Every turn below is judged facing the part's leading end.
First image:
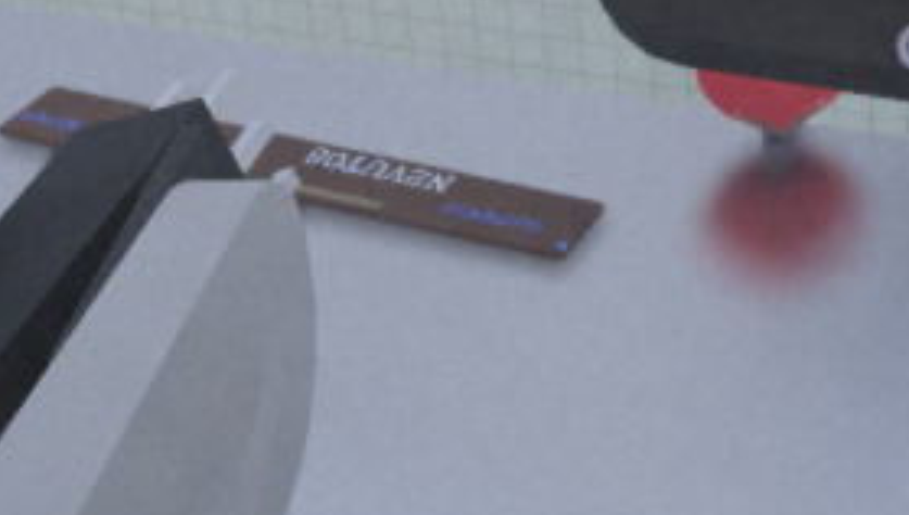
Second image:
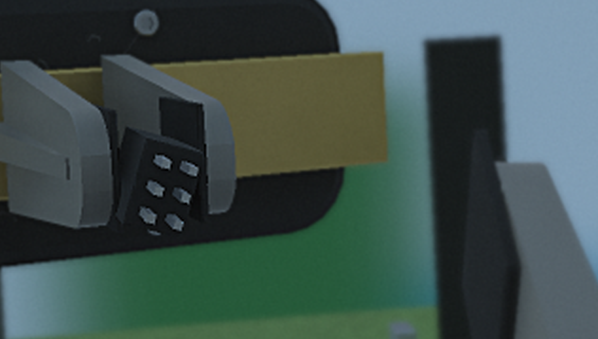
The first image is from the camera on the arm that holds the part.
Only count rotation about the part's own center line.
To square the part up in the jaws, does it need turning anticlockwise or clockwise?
Anticlockwise
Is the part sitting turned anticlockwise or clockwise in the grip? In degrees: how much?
Clockwise, 19°
